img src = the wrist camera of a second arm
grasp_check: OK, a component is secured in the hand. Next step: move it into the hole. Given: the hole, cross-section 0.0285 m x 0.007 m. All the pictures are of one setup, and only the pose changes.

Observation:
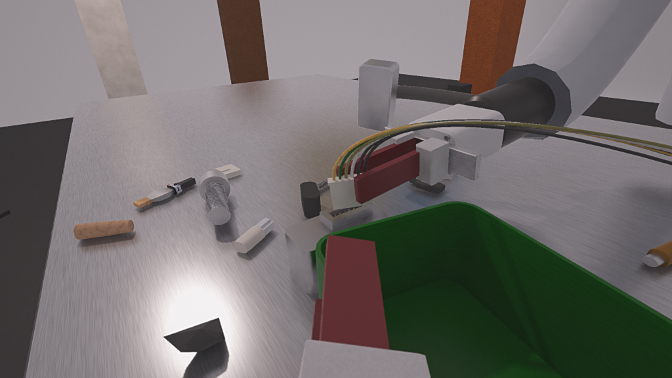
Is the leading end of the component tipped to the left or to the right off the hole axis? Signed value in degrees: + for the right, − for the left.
5.2
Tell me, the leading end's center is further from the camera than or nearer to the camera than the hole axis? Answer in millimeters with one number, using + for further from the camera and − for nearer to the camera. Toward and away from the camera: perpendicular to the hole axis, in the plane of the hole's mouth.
-6.0
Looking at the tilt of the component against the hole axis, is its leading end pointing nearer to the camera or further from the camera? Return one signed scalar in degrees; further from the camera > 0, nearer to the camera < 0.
3.7
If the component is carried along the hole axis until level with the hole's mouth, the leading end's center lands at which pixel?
x=352, y=213
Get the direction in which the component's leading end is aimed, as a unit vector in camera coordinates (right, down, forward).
[0.13, 0.86, 0.50]
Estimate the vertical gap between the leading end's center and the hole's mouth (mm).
6.8 mm

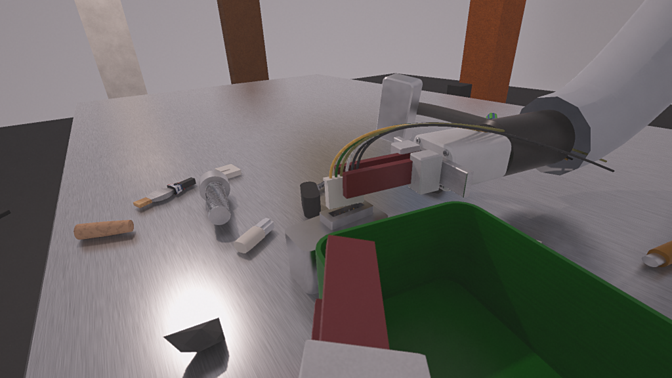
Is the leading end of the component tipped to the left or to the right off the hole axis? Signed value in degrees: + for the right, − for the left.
0.9
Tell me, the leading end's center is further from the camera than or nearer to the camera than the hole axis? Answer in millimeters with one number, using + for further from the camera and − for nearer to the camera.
1.8
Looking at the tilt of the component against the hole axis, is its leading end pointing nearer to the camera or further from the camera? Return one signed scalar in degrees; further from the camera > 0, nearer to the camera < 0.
-5.9
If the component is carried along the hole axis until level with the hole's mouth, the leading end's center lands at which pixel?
x=345, y=207
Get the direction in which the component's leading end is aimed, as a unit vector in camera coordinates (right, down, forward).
[0.05, 0.93, 0.35]
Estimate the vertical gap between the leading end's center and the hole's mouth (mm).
3.1 mm

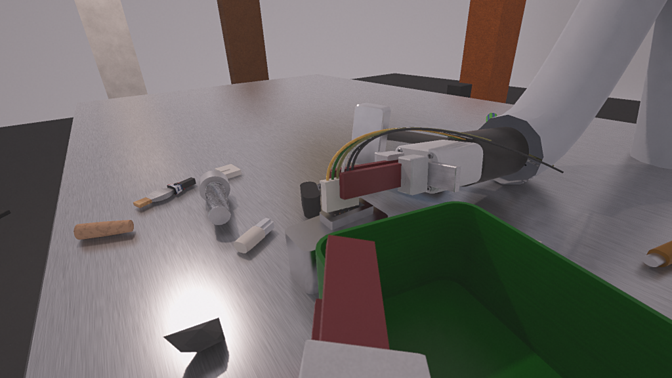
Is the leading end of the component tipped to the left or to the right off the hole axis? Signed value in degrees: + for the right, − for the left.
0.0
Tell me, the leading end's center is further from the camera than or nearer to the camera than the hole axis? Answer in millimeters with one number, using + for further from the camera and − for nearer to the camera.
-1.6
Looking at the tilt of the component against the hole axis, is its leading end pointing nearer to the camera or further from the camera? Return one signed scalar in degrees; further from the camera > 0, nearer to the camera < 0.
-11.0
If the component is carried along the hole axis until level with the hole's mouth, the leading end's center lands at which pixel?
x=340, y=210
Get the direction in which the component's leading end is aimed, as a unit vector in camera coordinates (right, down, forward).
[0.03, 0.96, 0.27]
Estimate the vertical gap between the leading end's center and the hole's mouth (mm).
2.1 mm

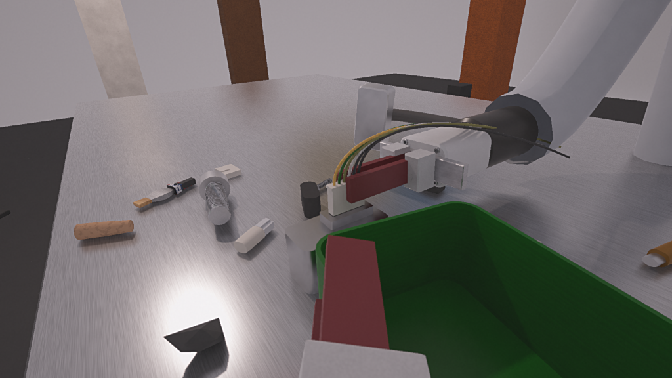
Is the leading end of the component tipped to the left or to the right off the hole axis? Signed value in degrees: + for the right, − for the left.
-0.3
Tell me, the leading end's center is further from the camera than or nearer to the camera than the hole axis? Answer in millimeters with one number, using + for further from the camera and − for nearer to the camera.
0.1
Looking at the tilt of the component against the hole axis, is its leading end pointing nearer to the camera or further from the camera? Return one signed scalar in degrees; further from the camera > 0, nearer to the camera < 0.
-0.1
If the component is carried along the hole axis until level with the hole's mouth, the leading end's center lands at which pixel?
x=346, y=208
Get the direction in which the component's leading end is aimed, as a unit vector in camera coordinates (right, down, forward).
[0.03, 0.89, 0.45]
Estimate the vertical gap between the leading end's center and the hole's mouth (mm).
0.2 mm

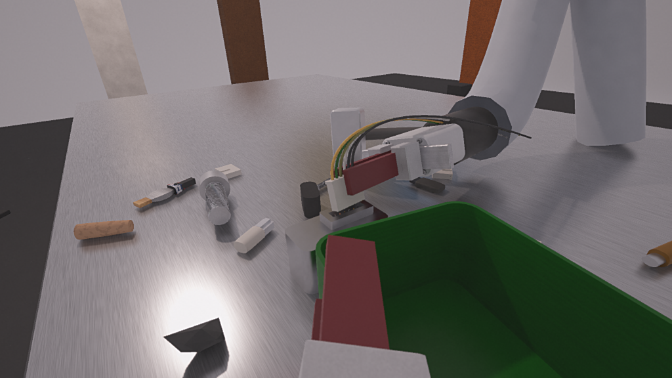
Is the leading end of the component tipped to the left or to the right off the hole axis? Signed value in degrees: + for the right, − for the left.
9.8
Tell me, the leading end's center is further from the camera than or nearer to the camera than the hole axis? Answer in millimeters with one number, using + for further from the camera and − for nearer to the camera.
1.4
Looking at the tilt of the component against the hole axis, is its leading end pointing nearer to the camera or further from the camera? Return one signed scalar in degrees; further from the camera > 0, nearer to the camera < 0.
-13.0
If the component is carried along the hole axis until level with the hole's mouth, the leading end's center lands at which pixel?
x=349, y=207
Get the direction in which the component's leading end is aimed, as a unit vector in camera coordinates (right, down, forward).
[0.20, 0.95, 0.23]
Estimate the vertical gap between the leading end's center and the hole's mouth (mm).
2.5 mm

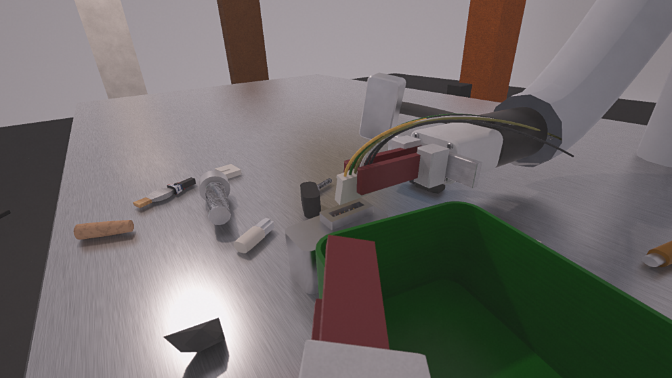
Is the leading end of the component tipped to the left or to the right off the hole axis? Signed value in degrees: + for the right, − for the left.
-7.9
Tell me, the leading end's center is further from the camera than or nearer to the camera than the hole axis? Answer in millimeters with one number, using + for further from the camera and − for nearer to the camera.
0.3
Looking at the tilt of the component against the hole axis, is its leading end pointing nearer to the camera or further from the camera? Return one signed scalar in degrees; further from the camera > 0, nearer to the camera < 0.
11.9
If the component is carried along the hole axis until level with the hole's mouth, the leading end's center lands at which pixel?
x=353, y=208
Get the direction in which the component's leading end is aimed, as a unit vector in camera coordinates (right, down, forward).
[-0.10, 0.77, 0.62]
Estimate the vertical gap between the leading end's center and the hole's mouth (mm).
9.9 mm

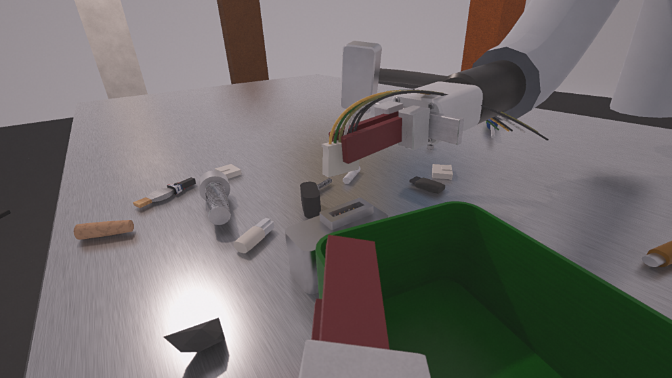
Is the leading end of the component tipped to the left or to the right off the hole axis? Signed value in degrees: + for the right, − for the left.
-3.3
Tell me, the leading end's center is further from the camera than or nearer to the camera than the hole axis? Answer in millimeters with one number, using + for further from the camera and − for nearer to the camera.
5.4
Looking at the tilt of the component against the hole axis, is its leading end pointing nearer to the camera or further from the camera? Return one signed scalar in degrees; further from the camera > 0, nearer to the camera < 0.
-2.6
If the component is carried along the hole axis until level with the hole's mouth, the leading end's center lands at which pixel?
x=342, y=205
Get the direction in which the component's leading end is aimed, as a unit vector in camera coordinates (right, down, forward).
[-0.02, 0.91, 0.41]
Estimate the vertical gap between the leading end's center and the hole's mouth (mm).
27.7 mm

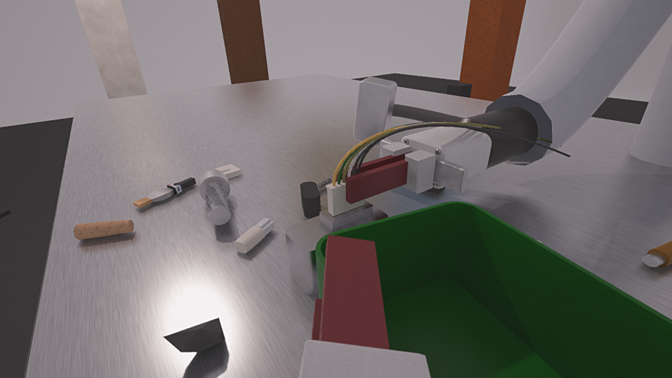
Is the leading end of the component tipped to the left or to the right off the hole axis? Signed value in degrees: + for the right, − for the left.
0.0
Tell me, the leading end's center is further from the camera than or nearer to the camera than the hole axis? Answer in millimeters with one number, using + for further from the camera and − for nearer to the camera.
0.0
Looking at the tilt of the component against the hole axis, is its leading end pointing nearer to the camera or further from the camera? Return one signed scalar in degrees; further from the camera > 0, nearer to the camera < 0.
0.0
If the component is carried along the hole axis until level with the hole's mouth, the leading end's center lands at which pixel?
x=346, y=208
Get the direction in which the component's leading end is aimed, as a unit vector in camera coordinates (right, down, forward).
[0.03, 0.89, 0.45]
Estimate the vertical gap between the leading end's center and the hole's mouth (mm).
0.1 mm
